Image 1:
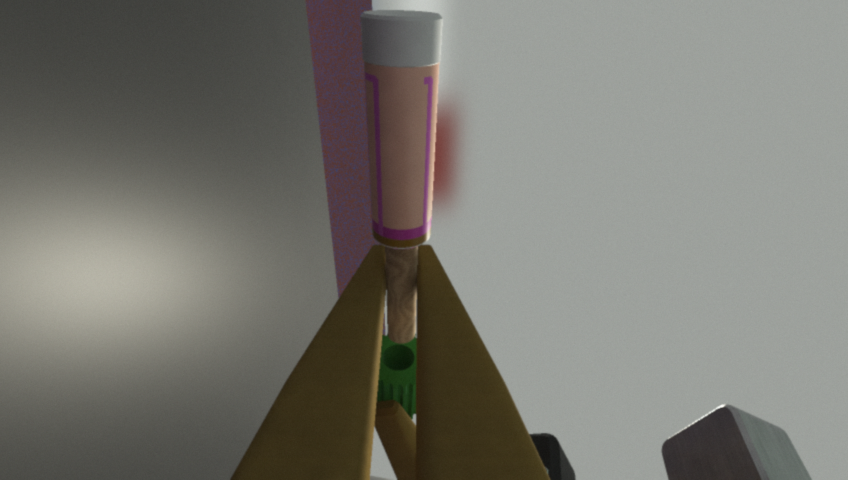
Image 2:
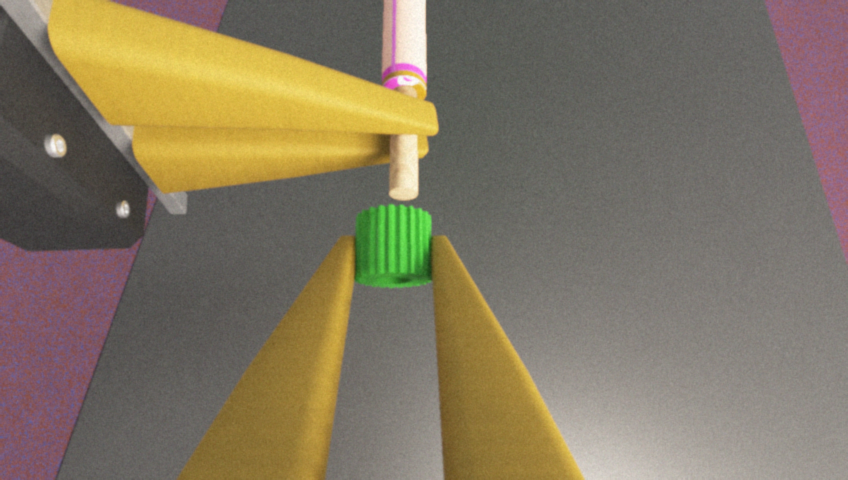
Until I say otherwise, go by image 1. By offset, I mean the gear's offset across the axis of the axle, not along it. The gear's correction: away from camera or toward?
Away from the camera.

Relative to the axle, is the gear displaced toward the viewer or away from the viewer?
Toward the viewer

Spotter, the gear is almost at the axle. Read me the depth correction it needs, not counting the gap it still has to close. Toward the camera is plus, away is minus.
-2.9 mm

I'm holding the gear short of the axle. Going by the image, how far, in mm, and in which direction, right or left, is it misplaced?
1.0 mm, left

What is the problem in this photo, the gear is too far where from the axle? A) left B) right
A
